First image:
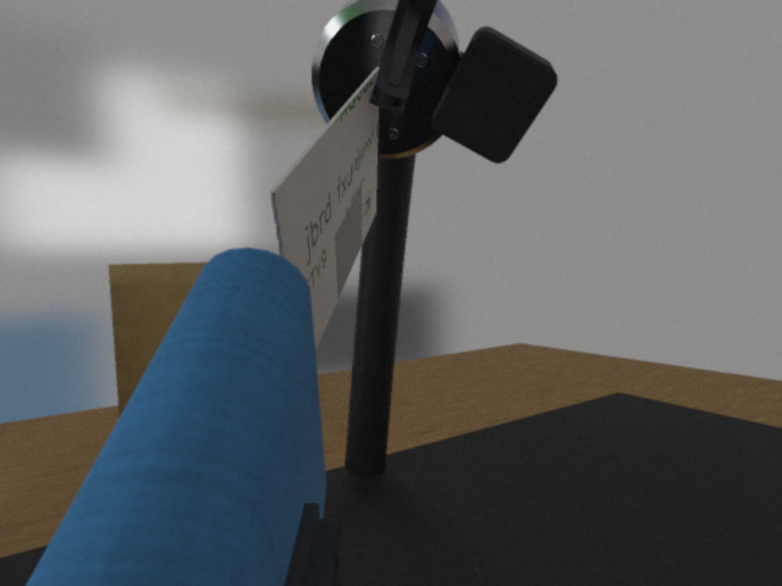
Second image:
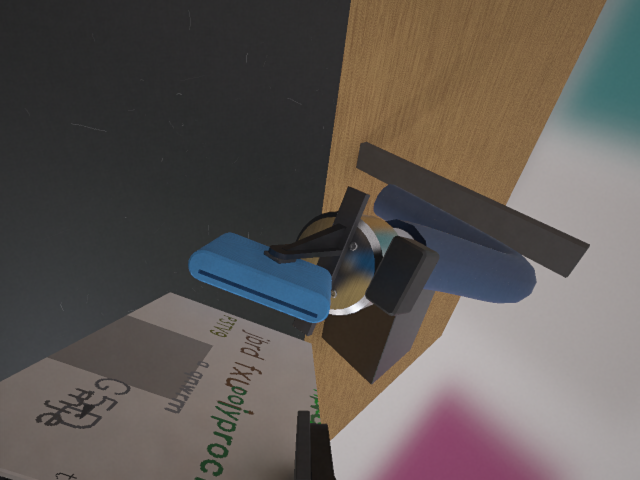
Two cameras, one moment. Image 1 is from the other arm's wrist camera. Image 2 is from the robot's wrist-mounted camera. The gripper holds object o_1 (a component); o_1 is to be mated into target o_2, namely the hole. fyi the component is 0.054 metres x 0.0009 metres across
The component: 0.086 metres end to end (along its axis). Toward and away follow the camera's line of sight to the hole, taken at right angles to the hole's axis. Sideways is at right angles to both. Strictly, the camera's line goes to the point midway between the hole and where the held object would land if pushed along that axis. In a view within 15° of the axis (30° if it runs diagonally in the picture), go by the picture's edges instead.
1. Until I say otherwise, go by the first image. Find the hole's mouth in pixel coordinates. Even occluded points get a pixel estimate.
[262, 401]

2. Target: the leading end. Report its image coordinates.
[288, 304]

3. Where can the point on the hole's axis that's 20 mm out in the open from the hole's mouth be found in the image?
[284, 321]

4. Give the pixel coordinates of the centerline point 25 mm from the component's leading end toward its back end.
[324, 240]

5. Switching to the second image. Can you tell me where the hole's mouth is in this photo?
[258, 293]

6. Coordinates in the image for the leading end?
[241, 319]

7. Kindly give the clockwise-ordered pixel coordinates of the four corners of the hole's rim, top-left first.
[200, 269], [317, 314], [315, 317], [198, 273]

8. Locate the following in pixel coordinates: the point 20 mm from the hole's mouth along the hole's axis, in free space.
[246, 313]

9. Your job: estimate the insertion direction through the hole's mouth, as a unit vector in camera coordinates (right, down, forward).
[0.05, -0.22, 0.97]

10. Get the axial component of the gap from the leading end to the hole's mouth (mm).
25.5

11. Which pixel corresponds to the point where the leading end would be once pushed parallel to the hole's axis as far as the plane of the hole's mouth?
[257, 293]

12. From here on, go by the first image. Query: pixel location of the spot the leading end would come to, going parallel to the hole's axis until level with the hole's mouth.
[263, 402]

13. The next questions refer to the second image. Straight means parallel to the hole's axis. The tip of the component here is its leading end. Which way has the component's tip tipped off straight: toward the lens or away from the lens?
Away from the lens, by 12°.

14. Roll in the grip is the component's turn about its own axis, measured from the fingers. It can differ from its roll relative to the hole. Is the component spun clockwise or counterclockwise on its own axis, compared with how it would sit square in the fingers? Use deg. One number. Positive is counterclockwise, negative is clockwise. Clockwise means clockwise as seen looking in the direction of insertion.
-18
